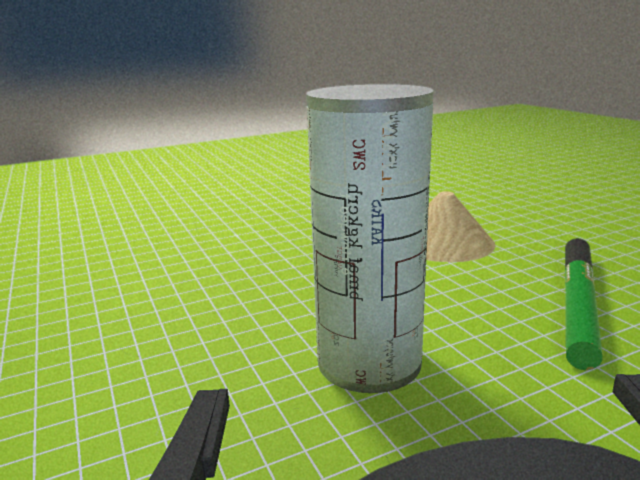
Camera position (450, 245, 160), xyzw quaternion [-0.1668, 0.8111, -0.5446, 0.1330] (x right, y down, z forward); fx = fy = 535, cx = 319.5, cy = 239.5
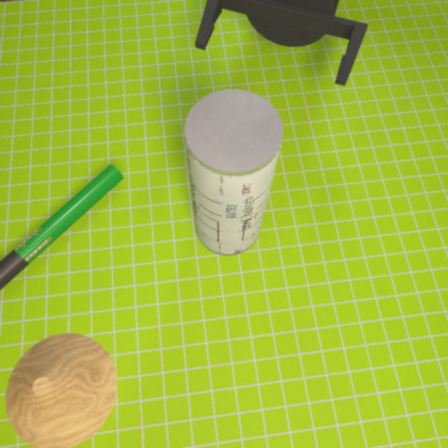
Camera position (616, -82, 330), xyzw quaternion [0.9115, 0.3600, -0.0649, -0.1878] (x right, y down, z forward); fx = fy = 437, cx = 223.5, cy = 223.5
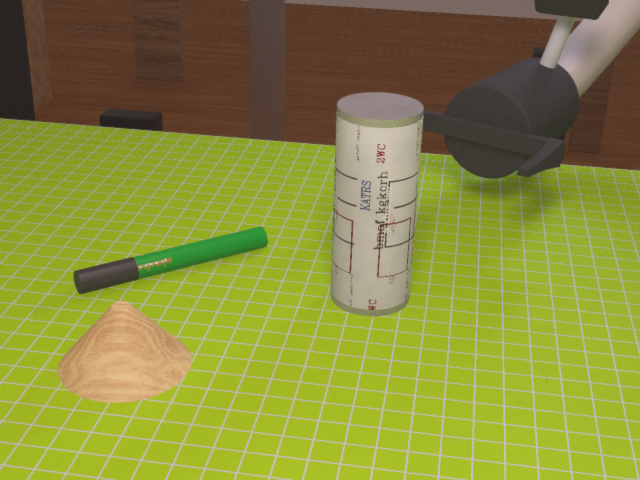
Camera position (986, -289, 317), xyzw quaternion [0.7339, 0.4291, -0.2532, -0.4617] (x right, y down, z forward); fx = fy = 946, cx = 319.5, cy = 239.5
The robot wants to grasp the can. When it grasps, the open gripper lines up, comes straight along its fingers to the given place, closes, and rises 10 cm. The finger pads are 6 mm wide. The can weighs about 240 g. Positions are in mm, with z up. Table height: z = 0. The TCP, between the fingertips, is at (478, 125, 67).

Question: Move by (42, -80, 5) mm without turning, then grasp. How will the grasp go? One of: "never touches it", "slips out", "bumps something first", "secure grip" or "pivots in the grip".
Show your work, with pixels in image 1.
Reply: Open fingertips: (251, 251) and (496, 242)
Their height above the table: 72 mm
Way in: clear.
The fingers overlap it by 6 mm from their tips.
They meet a corner or a slope.
That's too steep for friction to hold.
Answer: slips out

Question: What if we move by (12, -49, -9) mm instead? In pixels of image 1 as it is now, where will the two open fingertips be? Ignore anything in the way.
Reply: (278, 328) and (565, 317)

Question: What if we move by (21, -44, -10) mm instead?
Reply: (250, 332) and (538, 321)

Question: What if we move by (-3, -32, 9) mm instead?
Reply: (292, 315) and (625, 303)

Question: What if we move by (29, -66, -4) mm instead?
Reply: (261, 288) and (523, 279)

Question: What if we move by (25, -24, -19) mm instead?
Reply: (211, 384) and (517, 372)
